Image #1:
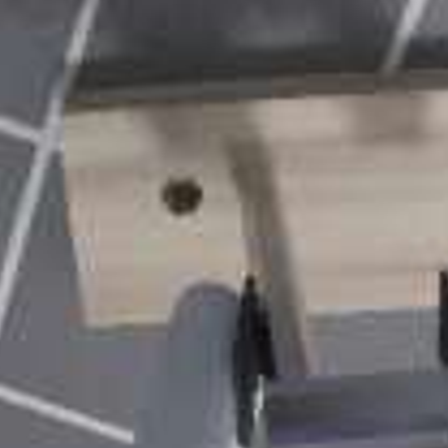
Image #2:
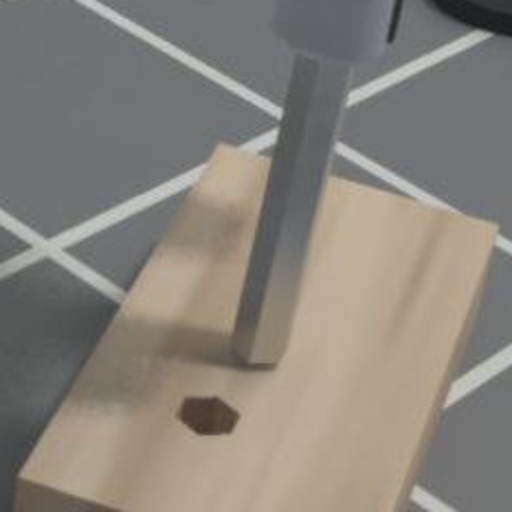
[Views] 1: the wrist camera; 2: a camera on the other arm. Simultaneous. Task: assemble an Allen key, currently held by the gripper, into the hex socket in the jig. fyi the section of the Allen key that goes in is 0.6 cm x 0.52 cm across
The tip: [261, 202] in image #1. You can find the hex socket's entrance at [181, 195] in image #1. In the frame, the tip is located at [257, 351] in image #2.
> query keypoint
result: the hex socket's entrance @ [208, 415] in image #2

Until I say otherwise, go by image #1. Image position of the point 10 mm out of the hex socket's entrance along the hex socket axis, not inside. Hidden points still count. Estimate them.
[172, 218]
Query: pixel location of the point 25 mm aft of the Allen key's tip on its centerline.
[272, 267]
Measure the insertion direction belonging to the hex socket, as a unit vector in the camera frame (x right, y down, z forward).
[-0.01, -0.34, 0.94]
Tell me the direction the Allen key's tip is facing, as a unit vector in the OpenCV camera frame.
[-0.12, -0.34, 0.93]
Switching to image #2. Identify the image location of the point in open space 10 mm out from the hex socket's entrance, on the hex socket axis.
[224, 331]
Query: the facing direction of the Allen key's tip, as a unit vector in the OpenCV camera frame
[-0.18, 0.90, 0.41]
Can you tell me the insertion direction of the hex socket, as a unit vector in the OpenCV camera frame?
[-0.14, 0.85, 0.50]
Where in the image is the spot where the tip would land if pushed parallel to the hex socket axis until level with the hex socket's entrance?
[256, 355]
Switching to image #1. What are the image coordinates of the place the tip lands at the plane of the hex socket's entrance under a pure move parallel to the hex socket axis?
[261, 201]
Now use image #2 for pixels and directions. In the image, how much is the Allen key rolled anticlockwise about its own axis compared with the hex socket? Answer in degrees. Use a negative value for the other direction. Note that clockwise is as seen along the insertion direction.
-2
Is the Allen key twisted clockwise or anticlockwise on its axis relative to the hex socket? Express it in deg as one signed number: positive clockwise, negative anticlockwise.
+2
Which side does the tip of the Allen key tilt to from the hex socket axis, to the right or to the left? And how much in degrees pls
1° left
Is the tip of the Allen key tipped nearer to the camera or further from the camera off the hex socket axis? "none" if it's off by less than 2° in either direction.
nearer
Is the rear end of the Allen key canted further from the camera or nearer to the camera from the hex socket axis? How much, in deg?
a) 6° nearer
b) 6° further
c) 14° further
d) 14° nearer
b
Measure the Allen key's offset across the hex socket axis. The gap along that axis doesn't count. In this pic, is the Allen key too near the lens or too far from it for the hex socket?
Too far
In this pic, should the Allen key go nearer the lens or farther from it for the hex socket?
Nearer
